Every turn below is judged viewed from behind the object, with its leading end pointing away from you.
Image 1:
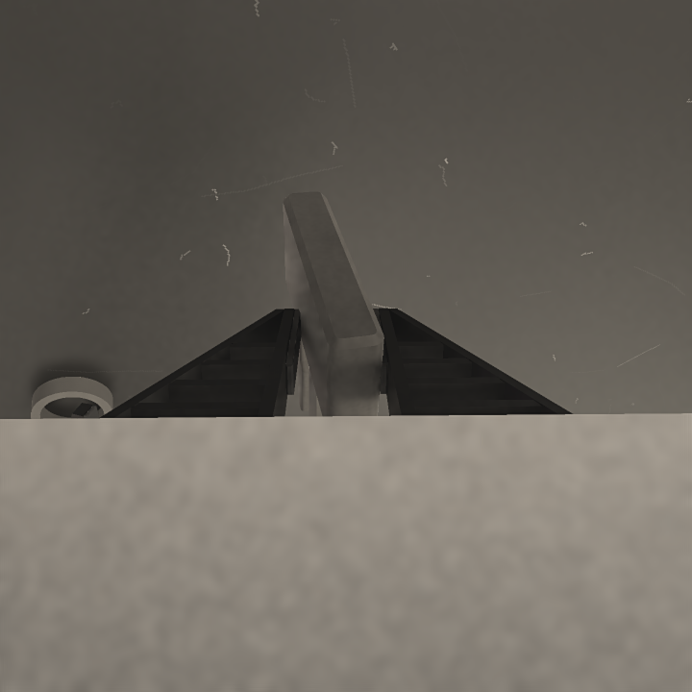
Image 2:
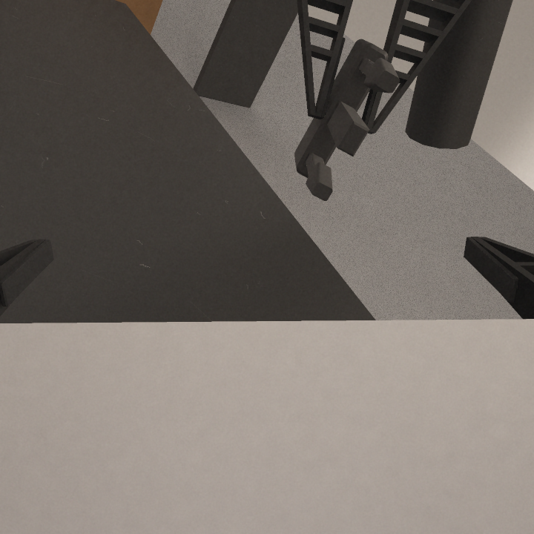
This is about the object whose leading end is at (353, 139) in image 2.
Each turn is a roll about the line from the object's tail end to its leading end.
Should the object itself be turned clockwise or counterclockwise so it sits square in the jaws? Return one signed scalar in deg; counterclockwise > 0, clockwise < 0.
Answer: -12
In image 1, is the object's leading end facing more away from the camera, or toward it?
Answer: Away
